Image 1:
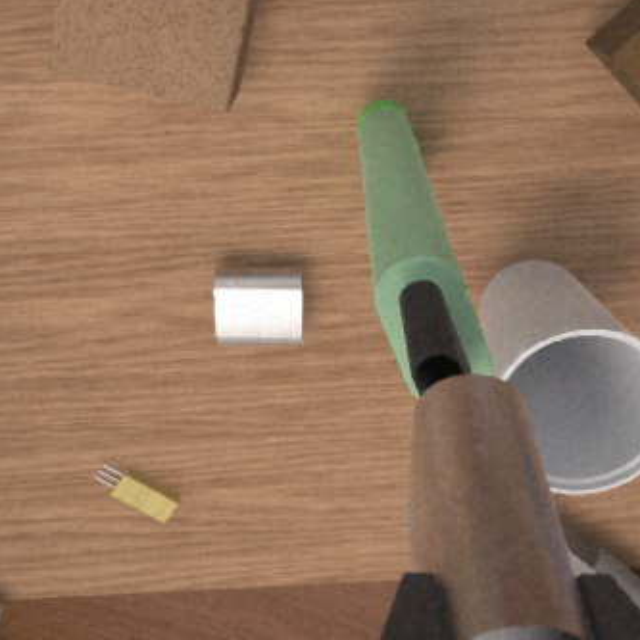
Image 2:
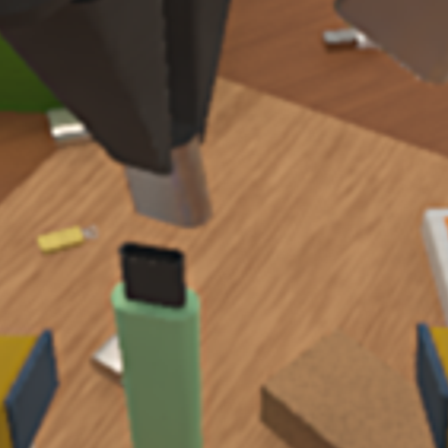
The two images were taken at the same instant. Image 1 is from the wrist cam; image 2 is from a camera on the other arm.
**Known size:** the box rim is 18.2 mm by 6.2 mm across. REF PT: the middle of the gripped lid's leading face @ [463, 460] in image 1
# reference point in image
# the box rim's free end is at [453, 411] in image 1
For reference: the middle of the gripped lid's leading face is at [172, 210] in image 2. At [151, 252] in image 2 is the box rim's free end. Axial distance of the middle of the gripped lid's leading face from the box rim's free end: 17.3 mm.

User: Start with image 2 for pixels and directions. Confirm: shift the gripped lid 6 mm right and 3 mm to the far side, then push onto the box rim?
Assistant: No. That move goes the wrong way. Swing the gripped lid's tail end 8 deg right and 6 deg to the near side, pivoting on its leading end. Turn it 21 deg counterclockwise, as seen from its tail end. Move the gripped lid 6 mm left and 3 mm to the far side. Then slide it straight on.
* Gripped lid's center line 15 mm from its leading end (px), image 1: [490, 609]
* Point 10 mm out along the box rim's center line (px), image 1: [465, 466]
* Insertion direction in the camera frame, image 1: [0.00, -0.31, 0.95]
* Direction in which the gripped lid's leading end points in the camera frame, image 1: [0.00, -0.48, 0.88]
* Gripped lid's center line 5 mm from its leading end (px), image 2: [169, 194]
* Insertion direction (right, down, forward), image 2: [-0.03, 0.61, 0.79]
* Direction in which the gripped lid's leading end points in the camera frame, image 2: [0.12, 0.68, 0.72]
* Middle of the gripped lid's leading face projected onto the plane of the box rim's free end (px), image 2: [175, 258]
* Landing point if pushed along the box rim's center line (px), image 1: [441, 363]
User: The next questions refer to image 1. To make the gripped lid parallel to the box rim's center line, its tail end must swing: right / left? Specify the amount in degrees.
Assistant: Right, 2 deg
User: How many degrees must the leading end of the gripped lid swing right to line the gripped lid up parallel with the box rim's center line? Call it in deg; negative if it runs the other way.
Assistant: -2
